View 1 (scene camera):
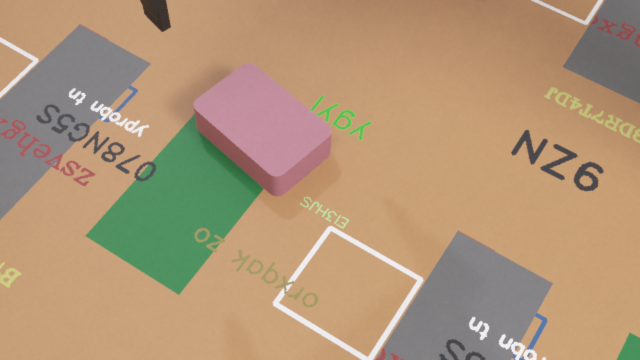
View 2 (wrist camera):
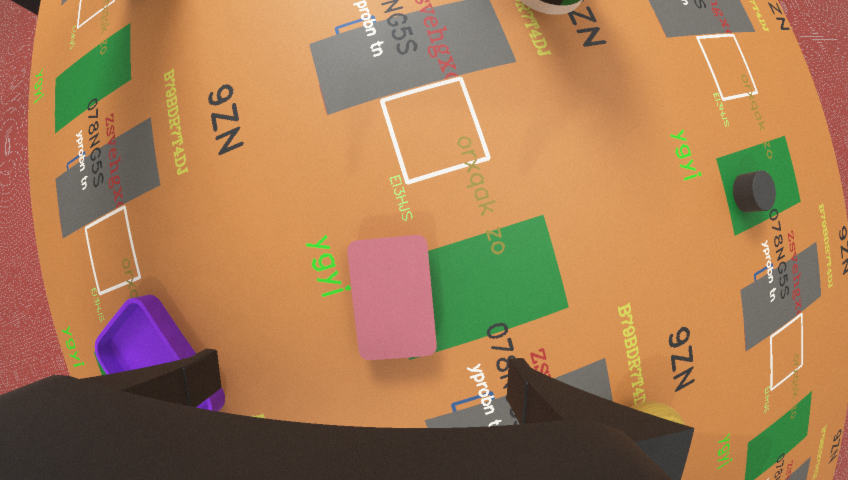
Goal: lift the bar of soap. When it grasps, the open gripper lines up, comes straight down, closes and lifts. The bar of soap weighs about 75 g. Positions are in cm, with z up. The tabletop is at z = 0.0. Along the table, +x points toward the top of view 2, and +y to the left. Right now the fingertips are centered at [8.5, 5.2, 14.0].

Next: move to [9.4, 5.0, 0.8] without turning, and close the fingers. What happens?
It's held firmly, and lifts cleanly.

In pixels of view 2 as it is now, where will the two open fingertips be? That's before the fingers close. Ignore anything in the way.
[312, 295] and [469, 296]
